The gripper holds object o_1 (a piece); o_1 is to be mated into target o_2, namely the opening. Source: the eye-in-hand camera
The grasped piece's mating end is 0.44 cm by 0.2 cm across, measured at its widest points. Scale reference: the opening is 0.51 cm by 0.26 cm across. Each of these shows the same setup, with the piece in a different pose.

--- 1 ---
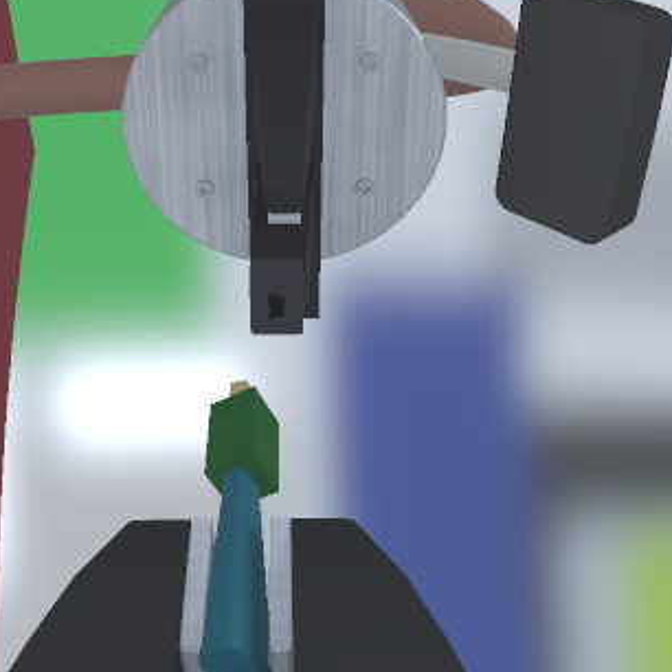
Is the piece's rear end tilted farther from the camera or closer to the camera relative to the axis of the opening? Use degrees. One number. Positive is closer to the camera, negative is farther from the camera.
+1
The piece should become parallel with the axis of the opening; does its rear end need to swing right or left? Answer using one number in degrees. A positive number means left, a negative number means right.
+1
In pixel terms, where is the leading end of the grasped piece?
(245, 390)

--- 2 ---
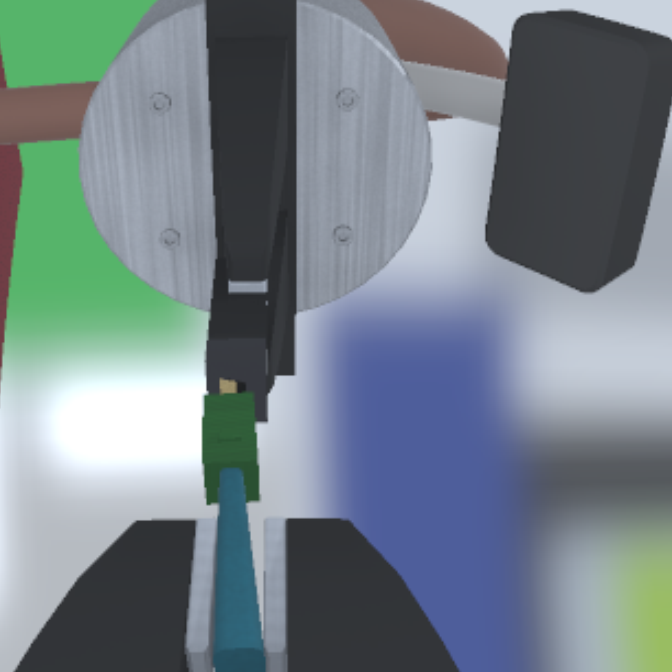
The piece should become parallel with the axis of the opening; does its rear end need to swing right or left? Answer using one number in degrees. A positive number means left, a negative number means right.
+3
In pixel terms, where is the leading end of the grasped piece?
(228, 391)

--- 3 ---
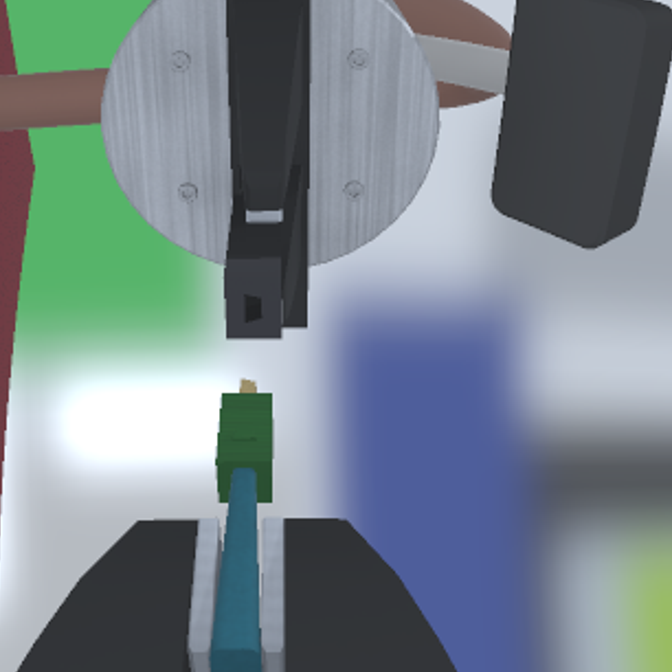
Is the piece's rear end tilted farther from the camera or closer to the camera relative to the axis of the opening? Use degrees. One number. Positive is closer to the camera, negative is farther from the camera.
0
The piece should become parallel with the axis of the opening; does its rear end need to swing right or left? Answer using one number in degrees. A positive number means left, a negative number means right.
0
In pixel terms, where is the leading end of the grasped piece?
(248, 391)

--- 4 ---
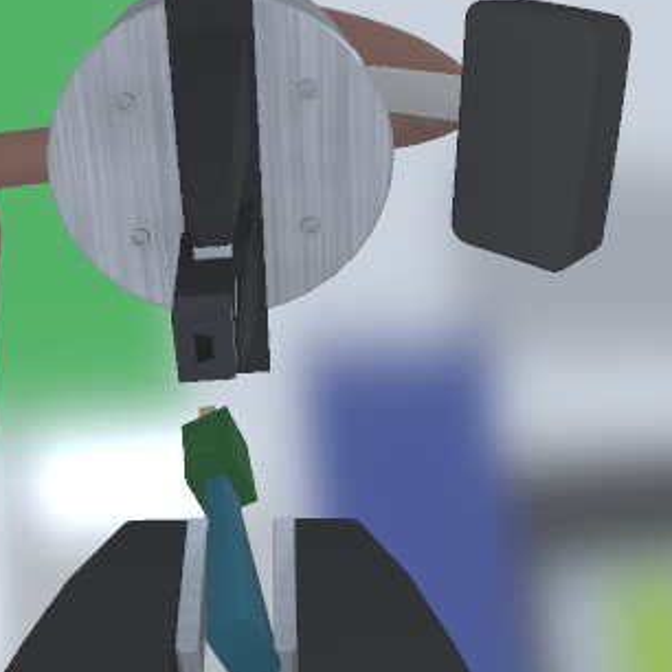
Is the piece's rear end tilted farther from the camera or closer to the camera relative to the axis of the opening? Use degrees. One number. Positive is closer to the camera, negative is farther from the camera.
+5
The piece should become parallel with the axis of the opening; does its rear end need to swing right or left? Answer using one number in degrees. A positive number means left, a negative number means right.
+4
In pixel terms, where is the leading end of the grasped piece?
(212, 417)

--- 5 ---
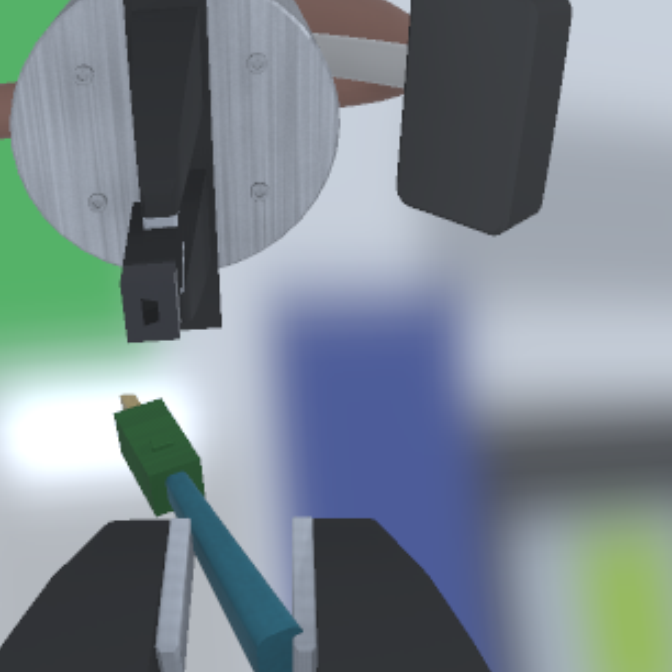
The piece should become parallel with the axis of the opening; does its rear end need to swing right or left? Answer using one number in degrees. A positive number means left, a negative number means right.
+21
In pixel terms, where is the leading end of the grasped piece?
(128, 405)

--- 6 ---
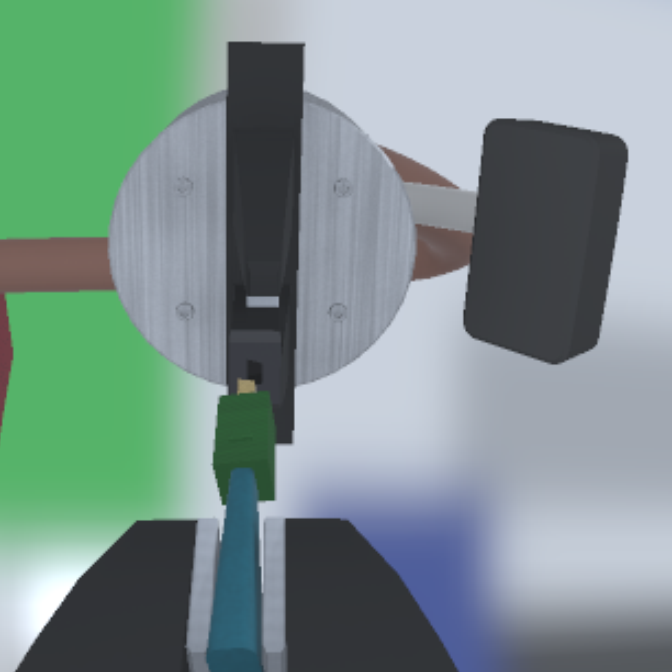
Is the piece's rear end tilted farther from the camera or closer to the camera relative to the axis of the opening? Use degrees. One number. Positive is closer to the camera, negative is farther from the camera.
-13
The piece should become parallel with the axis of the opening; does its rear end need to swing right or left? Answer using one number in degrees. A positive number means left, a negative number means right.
-1
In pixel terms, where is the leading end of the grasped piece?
(248, 391)

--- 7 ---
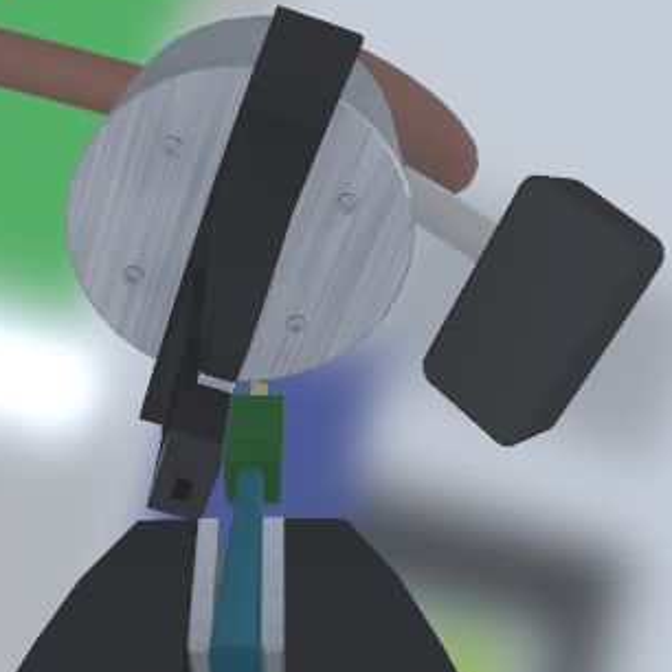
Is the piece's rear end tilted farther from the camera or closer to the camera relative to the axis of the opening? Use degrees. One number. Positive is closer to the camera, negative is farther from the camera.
0
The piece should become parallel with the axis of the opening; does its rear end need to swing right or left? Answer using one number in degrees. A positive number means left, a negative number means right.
0
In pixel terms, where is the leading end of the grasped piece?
(260, 393)

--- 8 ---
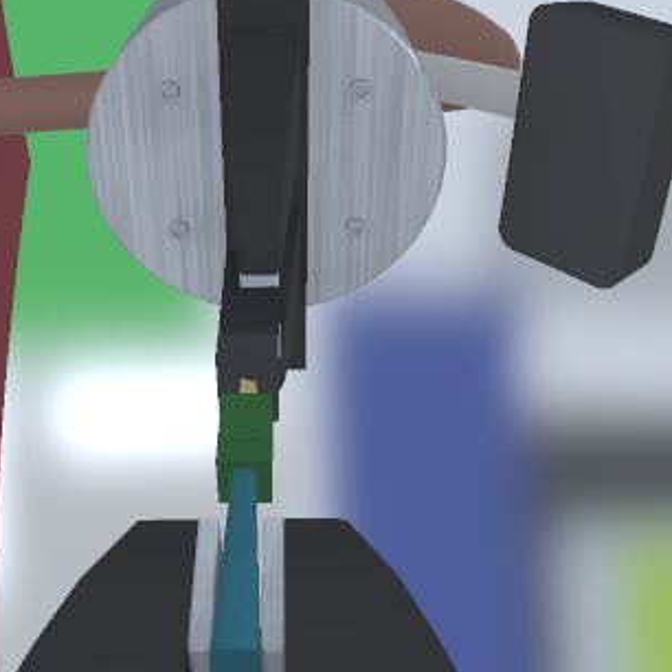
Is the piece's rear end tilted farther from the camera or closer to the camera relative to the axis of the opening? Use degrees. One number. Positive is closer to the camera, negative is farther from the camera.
+1
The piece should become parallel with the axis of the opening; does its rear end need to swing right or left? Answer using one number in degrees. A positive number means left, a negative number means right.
0
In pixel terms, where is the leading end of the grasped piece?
(248, 391)
